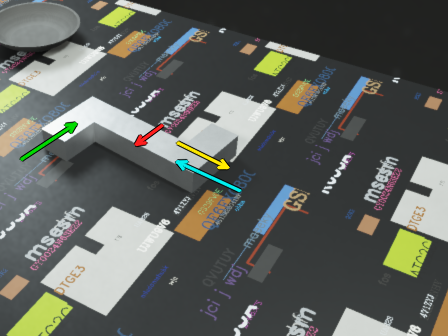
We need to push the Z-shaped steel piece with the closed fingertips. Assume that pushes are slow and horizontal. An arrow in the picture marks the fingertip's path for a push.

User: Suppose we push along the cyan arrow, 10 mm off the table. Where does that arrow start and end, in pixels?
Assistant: From [239, 190] to [177, 162]

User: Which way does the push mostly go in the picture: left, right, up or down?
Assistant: left

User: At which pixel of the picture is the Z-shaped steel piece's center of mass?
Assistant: [139, 142]

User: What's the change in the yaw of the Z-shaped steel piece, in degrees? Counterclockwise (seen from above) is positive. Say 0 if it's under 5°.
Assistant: 0
